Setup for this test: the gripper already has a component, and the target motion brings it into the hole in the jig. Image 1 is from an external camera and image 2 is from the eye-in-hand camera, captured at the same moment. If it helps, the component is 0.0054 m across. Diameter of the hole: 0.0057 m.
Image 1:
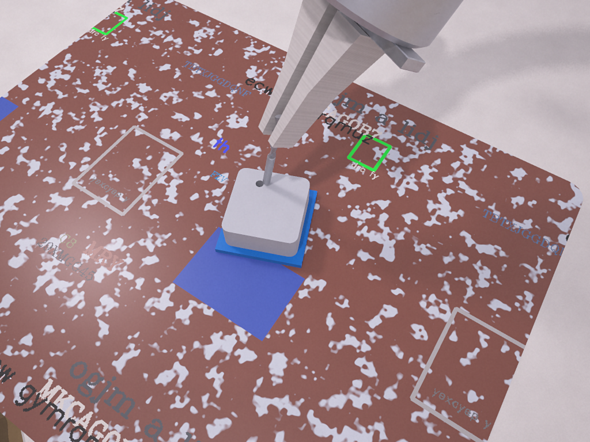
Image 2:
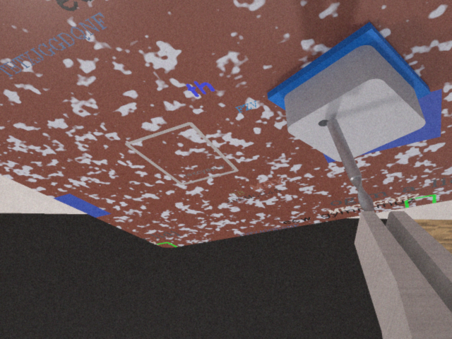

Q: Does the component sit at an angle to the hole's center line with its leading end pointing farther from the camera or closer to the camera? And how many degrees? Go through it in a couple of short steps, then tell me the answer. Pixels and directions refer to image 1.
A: Leading end at [266, 181]
50 mm back along its center line: [274, 142]
If it were straight, that would be at [263, 135]
The difference has a component of 7.2 px closer to the camera
At about 1.29 px/mm, that's 7.2 / 1.29 = 5.6 mm
Its tail end leans asin(5.6 / 50) = 6° that way, so its leading end points farther from the camera
So: farther, 6 deg
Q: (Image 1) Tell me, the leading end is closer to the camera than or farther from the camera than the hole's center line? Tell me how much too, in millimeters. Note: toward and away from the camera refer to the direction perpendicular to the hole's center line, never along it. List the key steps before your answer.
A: Image 1: leading end at [266, 181], hole at [259, 183]
Image 2: leading end at [331, 121], hole at [323, 123]
Let g be the gap along the axis, d the offset away from image 1's camera, and s the offset to the right in image 1
s ≈ 4.8 mm
In image 1 it looks 0.8 mm out along the axis: 0.57 g + 0.82 d - 0.01 s = 0.8
In image 2 it looks 0.0 mm out along the axis: 0.81 g - 0.4 d - 0.42 s = 0.0
Solving: g = 2.2 mm, d = -0.5 mm
So: closer, 0.5 mm
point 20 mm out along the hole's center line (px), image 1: [258, 166]
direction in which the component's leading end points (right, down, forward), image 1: [-0.15, 0.40, 0.90]
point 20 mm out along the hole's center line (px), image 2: [329, 156]
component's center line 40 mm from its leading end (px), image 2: [361, 190]
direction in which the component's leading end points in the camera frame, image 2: [-0.16, -0.82, 0.55]
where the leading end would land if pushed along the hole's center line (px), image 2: [330, 118]
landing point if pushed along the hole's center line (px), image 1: [266, 183]
